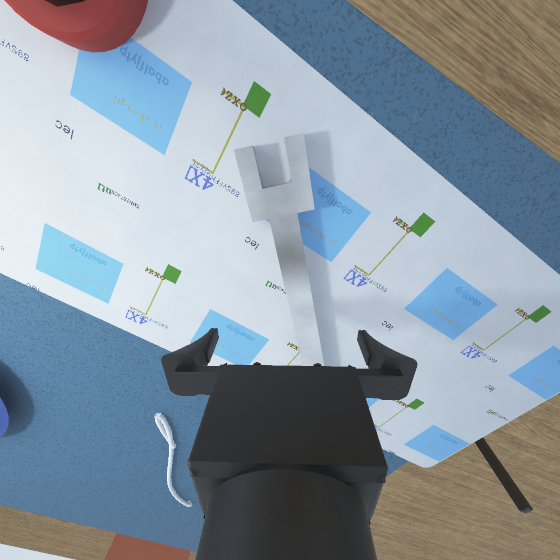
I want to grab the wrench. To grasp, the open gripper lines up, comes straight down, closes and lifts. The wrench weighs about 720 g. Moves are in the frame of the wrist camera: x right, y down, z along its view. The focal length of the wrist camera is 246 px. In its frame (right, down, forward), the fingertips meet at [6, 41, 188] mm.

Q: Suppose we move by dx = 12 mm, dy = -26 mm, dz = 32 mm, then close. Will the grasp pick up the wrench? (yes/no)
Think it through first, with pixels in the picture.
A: Open fingertips: [241, 295] and [360, 296]
Their height above the table: 17 mm
Way in: clear.
Between the pads: nothing. They close 4 mm short of it.
Answer: no

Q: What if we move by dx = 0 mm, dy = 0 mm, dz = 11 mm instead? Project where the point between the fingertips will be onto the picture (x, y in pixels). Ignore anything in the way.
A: [286, 330]

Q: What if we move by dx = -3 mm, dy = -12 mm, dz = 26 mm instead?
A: [282, 313]
